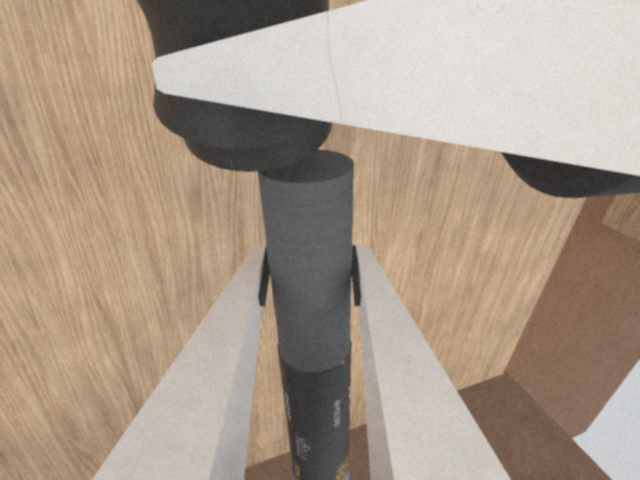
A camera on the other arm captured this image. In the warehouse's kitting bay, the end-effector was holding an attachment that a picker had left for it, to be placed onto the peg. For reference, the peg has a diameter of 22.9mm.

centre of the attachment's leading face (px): (258, 123)
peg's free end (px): (305, 164)
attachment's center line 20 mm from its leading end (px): (242, 27)
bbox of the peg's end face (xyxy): [257, 149, 353, 183]
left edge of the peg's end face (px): (257, 167)
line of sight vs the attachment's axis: 56 degrees
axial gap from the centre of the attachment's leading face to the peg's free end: 9.8 mm

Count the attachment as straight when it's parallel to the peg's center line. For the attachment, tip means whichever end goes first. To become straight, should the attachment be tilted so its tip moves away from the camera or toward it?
It should be tilted so its tip moves toward the camera.

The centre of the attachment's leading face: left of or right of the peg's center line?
left

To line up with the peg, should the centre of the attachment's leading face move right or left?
right
